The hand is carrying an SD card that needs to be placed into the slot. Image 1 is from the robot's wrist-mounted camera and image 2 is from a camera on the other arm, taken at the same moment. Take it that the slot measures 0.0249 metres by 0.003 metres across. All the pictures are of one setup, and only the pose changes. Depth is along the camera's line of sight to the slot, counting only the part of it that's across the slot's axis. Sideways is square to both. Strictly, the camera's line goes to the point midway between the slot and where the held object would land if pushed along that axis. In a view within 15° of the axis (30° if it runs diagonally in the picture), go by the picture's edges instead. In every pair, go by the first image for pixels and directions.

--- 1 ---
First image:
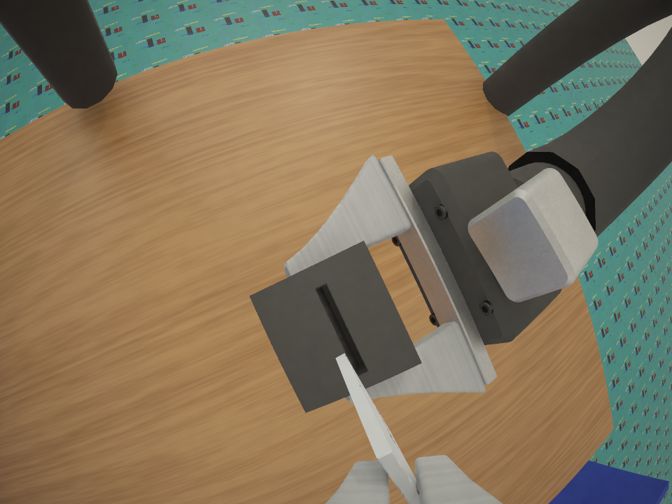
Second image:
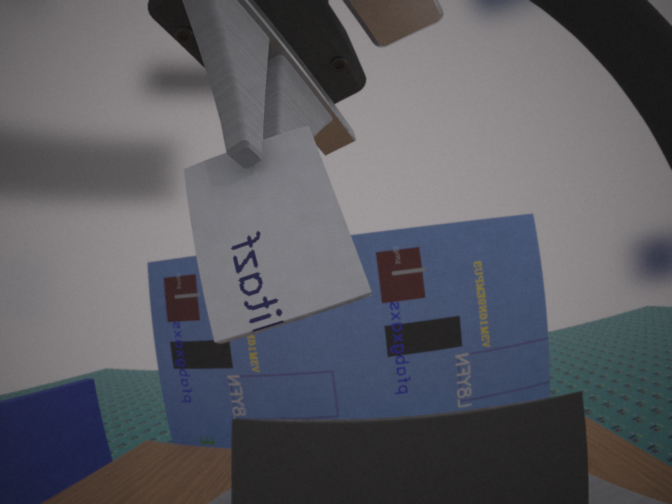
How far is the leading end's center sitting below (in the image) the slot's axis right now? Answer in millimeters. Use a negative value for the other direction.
12.7
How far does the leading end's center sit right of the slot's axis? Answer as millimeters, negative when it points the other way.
6.2
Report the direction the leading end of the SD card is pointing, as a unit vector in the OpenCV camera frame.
[-0.16, -0.12, 0.98]
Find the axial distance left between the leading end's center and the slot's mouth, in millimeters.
14.2

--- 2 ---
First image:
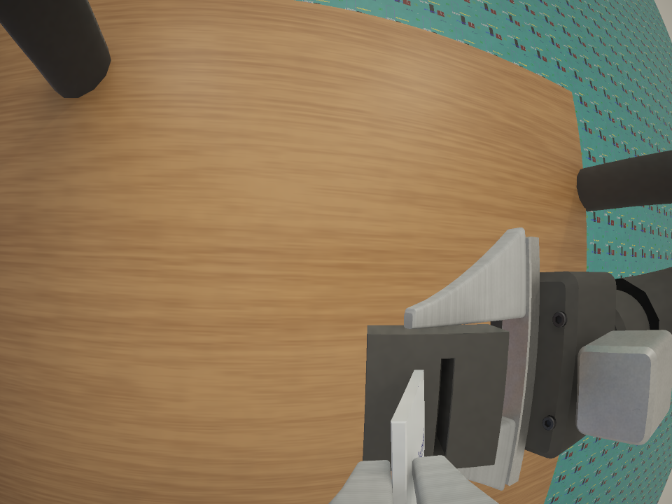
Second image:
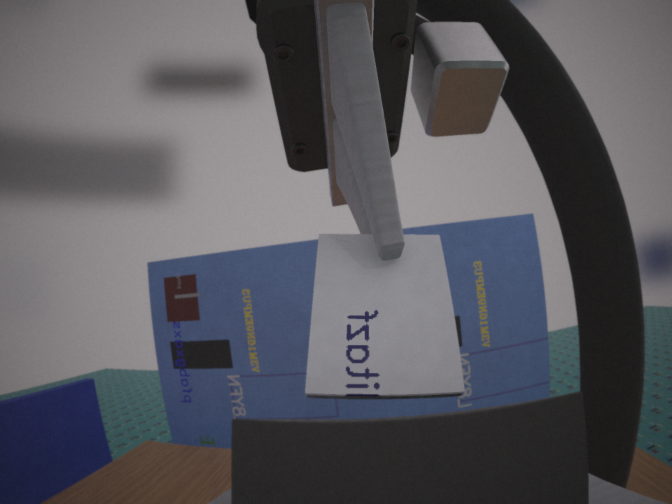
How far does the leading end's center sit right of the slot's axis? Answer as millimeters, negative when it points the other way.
-6.0
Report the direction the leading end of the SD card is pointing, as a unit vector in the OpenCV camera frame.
[0.31, 0.11, 0.94]
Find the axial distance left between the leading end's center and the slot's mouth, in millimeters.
3.1

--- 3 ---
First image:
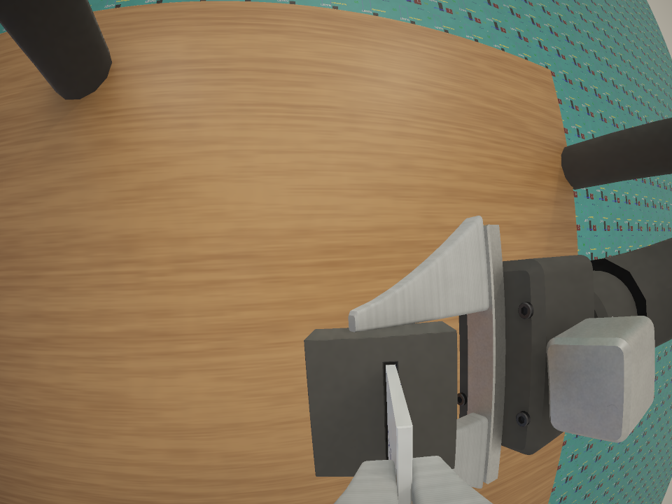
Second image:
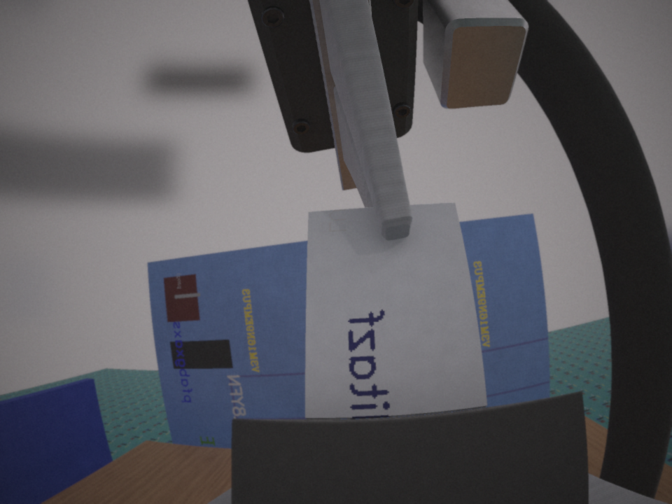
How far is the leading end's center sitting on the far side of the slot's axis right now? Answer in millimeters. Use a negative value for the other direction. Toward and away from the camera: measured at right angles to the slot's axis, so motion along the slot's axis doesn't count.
0.0
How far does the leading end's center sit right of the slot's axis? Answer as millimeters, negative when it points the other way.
0.0
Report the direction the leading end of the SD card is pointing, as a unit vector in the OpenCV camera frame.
[0.09, 0.06, 0.99]
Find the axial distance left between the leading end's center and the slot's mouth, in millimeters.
0.1

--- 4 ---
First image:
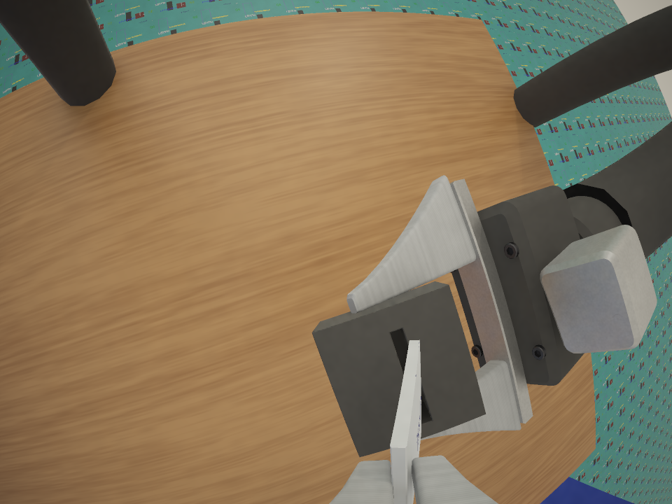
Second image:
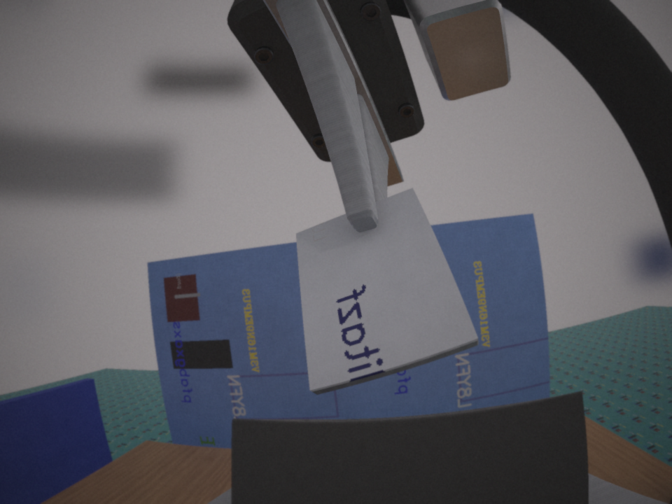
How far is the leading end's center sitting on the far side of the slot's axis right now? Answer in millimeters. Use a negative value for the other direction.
0.2
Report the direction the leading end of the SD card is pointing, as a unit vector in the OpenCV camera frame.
[0.26, -0.19, 0.95]
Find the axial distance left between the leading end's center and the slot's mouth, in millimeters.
6.3

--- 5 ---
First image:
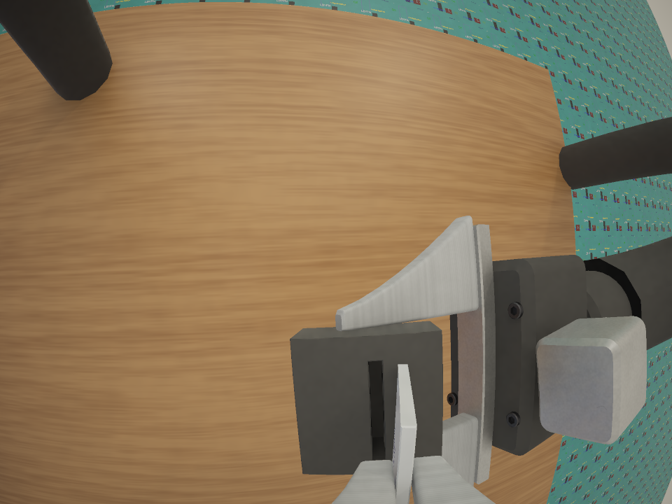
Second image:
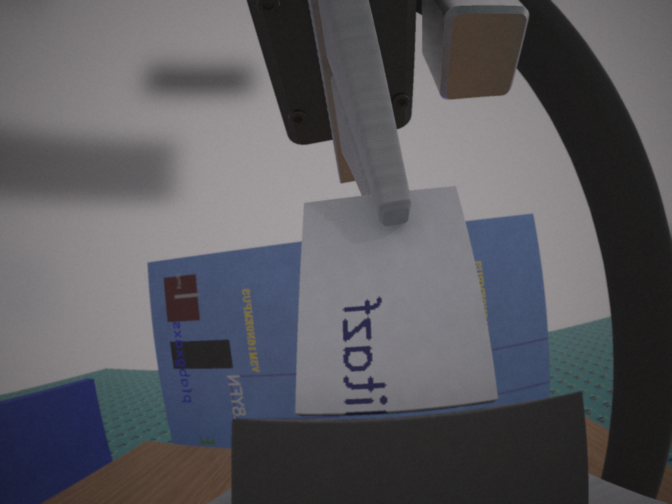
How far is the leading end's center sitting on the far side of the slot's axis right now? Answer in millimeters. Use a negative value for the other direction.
0.8
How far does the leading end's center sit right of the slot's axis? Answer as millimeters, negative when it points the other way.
5.0
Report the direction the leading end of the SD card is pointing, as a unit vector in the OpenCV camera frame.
[0.16, 0.06, 0.99]
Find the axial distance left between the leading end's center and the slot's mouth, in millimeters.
0.6
